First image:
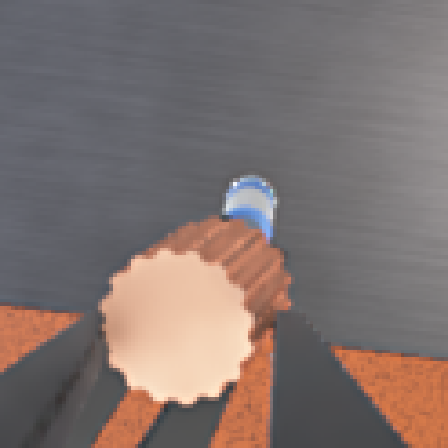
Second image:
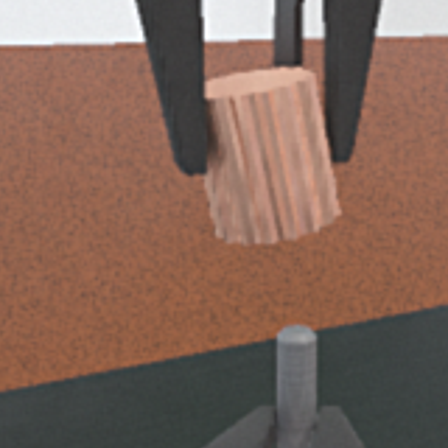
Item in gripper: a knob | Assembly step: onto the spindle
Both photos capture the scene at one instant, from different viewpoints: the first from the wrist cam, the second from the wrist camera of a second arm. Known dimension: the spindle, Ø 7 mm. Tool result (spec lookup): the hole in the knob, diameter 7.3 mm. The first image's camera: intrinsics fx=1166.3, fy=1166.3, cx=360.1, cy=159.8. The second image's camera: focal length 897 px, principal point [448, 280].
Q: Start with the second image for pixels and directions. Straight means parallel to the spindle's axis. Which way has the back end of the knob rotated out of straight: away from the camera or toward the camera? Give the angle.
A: Toward the camera, 5°
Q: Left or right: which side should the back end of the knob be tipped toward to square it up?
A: Right
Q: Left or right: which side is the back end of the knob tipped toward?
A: Left
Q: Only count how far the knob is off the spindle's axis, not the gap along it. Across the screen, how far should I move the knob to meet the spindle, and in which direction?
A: 2.9 mm to the right
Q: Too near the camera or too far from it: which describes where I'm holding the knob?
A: Too far from it.
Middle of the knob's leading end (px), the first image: [222, 284]
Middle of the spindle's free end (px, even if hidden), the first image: [235, 281]
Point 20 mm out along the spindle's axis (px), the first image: [229, 314]
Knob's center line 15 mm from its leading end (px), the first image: [194, 309]
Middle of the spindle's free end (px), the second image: [296, 329]
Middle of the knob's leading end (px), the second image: [278, 221]
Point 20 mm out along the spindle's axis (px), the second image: [296, 218]
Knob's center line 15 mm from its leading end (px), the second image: [260, 136]
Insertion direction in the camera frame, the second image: [-0.04, 0.95, 0.30]
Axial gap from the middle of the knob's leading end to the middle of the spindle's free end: 0.0186 m
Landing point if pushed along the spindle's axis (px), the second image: [279, 323]
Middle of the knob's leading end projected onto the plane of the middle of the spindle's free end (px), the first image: [229, 256]
